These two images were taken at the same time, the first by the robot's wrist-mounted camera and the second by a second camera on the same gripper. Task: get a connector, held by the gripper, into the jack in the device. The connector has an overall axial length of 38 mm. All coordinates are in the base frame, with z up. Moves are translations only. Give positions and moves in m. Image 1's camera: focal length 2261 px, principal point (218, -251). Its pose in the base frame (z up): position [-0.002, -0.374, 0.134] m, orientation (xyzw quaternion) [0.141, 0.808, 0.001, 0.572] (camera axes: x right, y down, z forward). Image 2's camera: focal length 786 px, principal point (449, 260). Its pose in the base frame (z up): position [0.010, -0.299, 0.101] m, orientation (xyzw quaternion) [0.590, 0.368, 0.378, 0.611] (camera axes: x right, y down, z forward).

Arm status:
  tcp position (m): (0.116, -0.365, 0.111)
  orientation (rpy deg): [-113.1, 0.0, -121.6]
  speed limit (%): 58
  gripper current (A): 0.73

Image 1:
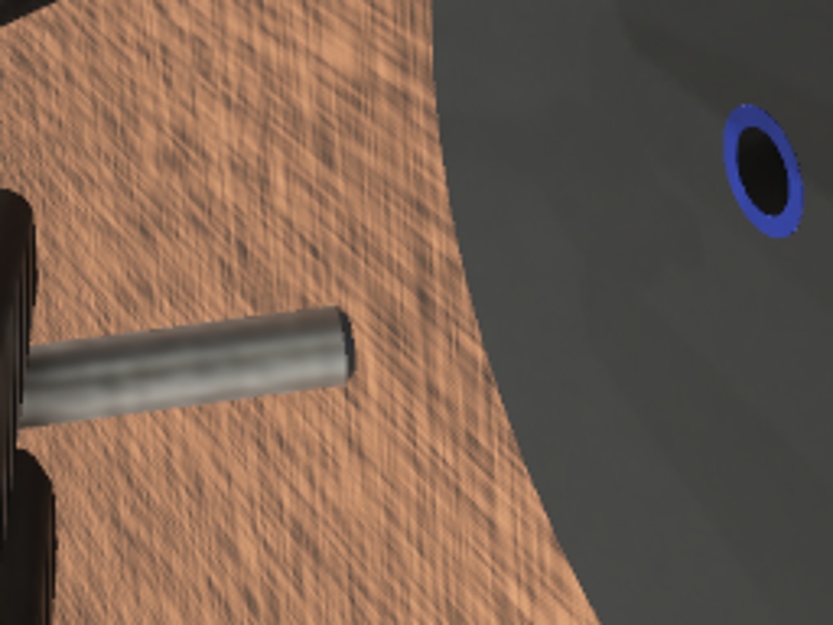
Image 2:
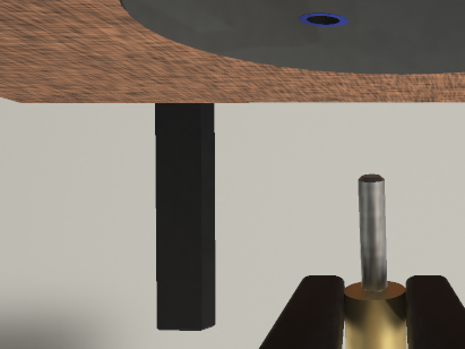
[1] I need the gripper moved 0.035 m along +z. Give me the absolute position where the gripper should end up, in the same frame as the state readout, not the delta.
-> (0.116, -0.365, 0.146)

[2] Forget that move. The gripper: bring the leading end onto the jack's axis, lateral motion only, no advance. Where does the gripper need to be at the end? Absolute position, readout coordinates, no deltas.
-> (0.109, -0.369, 0.111)
